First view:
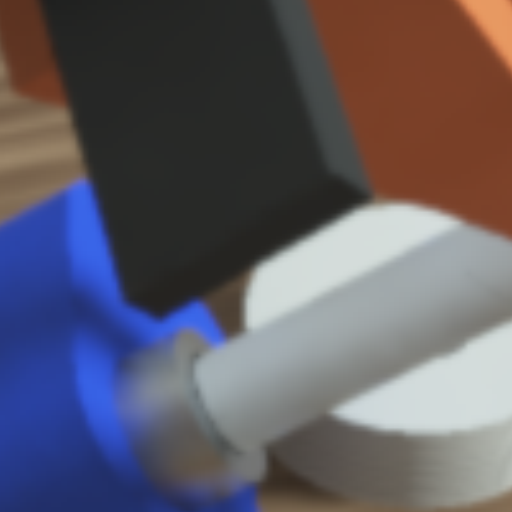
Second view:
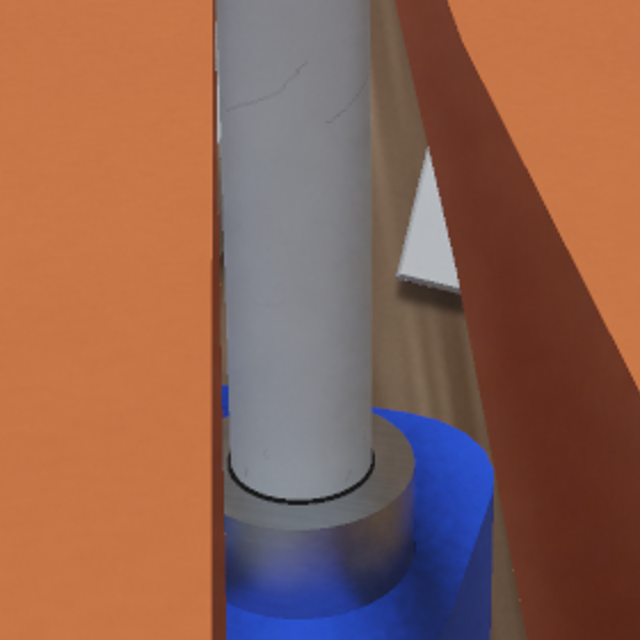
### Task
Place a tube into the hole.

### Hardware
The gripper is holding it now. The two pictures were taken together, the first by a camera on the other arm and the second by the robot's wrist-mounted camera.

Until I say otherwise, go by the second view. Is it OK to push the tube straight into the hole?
Yes. It's lined up and straight, so slide it straight in.
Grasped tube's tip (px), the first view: [223, 404]
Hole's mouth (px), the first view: [221, 404]
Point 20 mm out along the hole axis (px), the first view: [356, 336]
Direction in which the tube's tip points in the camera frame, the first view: [-0.83, 0.43, 0.35]
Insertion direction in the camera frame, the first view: [-0.83, 0.43, 0.35]
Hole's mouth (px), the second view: [301, 460]
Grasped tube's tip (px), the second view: [301, 457]
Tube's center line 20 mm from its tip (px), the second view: [298, 272]
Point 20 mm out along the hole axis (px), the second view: [298, 275]
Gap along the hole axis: 0.2 mm
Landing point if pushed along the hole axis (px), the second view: [301, 458]
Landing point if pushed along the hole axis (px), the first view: [222, 405]
